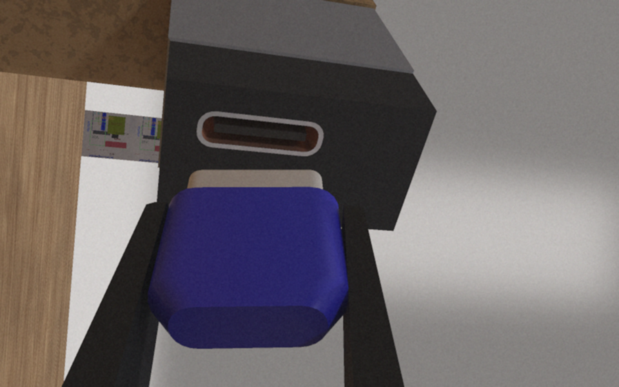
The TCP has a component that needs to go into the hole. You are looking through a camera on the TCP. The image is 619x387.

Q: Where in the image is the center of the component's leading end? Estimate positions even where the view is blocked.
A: (256, 183)

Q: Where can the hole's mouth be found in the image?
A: (261, 134)

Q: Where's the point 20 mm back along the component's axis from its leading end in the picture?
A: (252, 243)

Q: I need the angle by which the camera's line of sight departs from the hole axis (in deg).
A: 31

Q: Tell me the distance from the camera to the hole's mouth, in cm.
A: 15.2 cm

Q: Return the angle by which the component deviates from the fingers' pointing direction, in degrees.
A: 13

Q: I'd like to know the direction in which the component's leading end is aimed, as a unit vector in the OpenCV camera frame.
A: [-0.04, -0.58, 0.82]

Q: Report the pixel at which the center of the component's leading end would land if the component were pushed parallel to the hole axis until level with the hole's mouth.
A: (249, 132)

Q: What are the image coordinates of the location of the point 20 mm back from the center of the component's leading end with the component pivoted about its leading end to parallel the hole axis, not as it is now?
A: (264, 244)

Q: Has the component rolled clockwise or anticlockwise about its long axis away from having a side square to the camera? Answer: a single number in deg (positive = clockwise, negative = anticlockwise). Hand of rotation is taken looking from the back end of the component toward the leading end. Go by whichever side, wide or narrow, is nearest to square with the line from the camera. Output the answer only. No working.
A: -4

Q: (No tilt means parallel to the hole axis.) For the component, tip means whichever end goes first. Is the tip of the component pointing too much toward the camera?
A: No

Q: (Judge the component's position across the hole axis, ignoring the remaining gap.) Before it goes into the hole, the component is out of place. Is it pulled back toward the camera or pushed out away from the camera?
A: Pulled back

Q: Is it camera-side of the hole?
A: Yes.

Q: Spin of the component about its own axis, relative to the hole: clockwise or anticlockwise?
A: Anticlockwise

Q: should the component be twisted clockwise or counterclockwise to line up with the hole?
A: clockwise

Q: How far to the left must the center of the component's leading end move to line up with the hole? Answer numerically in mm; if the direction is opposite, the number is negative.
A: -2.8

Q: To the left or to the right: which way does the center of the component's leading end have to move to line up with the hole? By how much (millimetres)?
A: 2.8 mm right
